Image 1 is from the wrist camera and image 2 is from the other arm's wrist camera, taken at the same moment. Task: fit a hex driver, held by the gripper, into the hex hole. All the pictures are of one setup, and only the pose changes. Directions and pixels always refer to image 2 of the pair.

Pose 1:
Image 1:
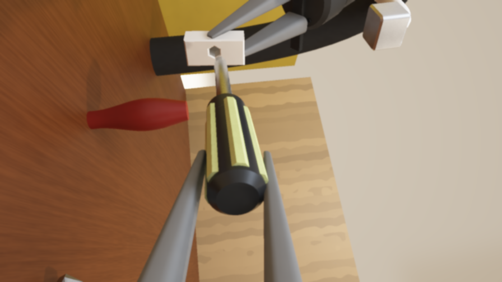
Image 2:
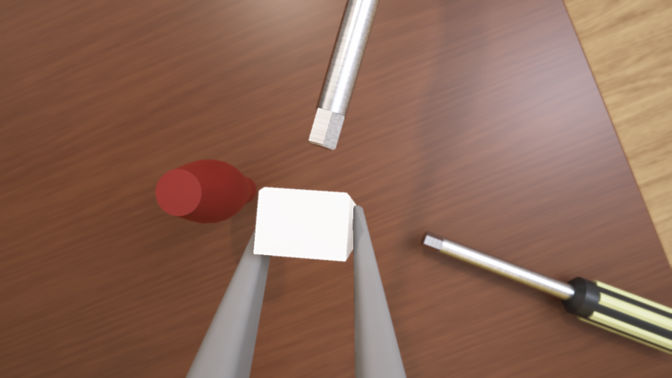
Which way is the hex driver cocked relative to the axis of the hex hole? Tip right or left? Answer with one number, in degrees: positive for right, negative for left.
-12
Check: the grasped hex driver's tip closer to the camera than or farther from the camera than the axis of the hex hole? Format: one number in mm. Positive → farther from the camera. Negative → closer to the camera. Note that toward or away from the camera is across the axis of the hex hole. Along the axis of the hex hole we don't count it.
-4.5
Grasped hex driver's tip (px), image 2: [320, 146]
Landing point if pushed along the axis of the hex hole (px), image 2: [317, 195]

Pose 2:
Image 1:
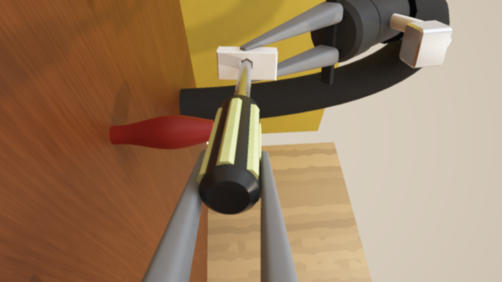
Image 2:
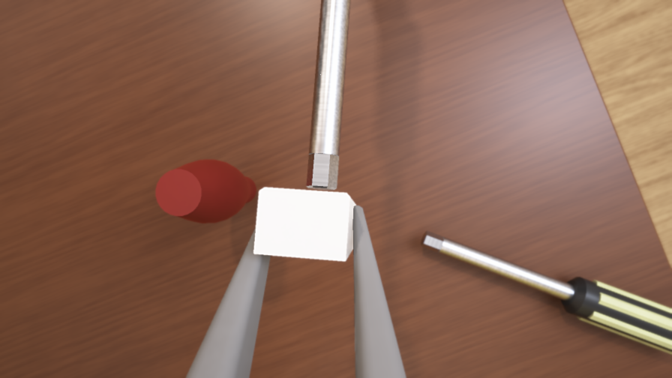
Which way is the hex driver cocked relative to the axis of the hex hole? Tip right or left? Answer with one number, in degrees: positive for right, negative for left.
0
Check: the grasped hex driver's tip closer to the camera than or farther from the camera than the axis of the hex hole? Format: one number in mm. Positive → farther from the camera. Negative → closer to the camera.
0.0
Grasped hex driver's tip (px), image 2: [321, 188]
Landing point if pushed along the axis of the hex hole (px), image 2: [320, 196]

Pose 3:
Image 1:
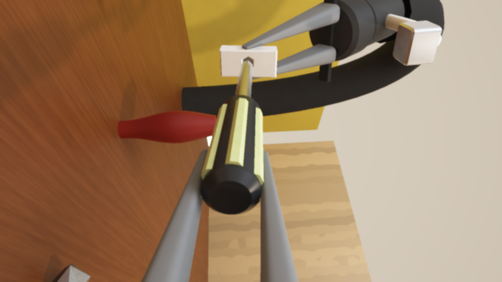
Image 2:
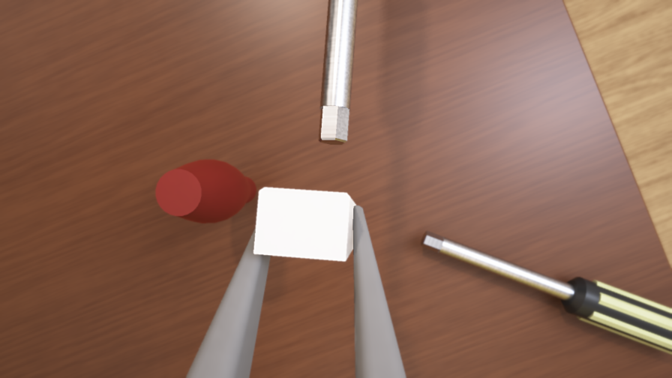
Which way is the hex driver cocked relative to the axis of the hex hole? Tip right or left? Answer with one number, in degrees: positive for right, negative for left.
0
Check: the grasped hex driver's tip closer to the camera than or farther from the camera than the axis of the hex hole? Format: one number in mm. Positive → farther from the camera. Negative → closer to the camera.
-0.2
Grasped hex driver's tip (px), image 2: [332, 142]
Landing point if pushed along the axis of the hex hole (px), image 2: [328, 197]
